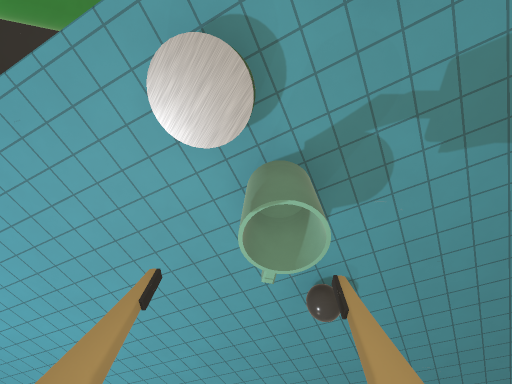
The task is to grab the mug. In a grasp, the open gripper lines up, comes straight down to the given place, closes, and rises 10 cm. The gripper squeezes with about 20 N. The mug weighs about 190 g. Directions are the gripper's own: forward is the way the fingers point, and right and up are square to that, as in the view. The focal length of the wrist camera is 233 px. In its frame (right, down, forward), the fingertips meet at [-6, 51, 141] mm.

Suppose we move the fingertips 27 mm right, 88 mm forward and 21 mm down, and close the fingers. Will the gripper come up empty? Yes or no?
No

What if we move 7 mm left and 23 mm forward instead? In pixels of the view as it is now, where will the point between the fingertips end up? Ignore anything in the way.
[238, 249]

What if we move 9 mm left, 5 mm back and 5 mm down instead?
[230, 288]
